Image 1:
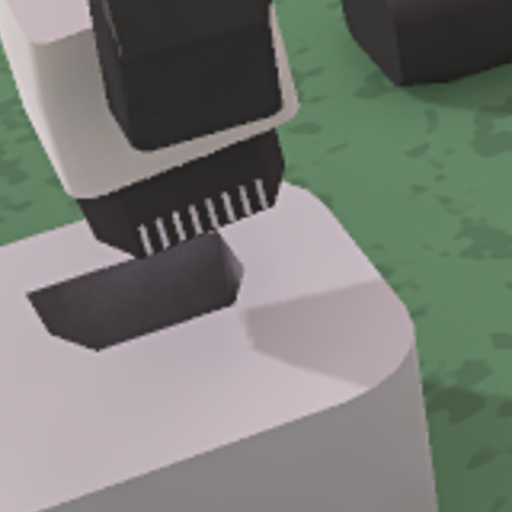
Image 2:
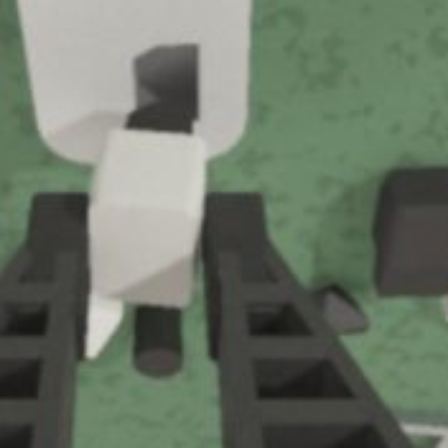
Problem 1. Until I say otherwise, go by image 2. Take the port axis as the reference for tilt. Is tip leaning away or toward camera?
away
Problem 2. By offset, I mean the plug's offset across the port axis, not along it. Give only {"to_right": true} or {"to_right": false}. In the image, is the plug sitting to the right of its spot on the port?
{"to_right": false}
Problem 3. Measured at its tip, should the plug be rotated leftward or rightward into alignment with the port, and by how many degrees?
Leftward, 7°
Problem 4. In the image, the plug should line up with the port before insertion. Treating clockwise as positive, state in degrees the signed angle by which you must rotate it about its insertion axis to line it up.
-2°
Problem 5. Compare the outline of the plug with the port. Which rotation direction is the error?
Clockwise
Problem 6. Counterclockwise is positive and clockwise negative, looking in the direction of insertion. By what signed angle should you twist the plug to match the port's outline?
+2°
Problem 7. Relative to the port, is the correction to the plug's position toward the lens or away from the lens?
Toward the lens
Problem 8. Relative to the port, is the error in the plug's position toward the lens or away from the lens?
Away from the lens
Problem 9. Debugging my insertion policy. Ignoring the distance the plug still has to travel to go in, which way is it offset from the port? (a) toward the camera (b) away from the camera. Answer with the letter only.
b
